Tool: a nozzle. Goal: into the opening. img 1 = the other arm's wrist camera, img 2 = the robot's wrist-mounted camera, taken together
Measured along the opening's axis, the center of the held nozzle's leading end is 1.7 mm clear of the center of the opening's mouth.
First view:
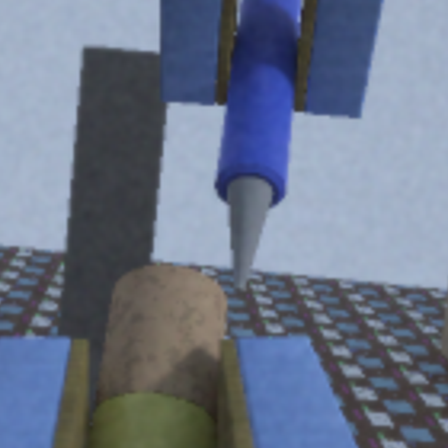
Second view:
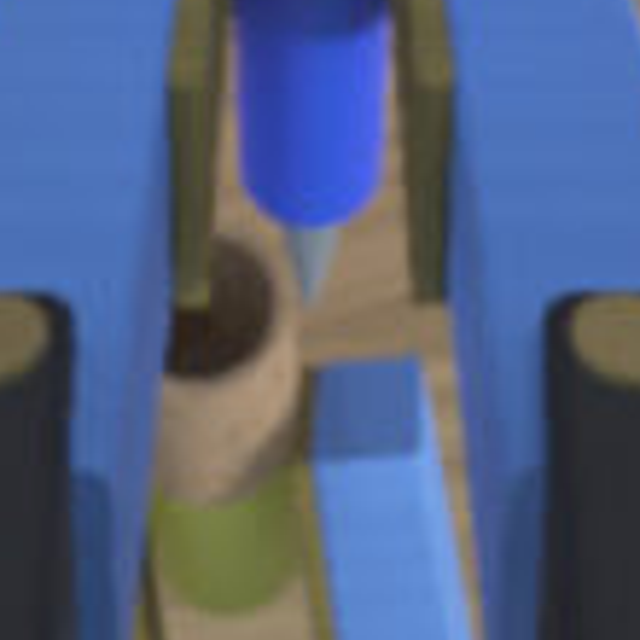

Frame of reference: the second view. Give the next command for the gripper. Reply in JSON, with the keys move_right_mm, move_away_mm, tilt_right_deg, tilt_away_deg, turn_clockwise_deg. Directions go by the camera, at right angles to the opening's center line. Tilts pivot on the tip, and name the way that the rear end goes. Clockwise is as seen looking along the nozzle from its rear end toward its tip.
{"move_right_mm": -9.3, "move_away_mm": 1.7, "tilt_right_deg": -2, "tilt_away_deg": 0, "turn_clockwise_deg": 0}
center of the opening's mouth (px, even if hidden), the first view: (170, 297)
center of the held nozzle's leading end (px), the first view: (239, 291)
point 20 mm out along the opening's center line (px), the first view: (182, 191)
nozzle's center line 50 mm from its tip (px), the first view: (264, 59)
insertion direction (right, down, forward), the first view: [-0.11, 0.74, -0.66]
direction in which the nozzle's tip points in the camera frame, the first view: [-0.15, 0.74, -0.66]
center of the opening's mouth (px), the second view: (197, 305)
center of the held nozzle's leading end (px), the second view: (309, 297)
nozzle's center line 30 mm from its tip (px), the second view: (310, 82)
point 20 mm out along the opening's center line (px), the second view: (178, 171)
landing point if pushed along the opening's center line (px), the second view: (310, 307)
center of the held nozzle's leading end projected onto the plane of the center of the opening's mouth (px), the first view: (238, 301)
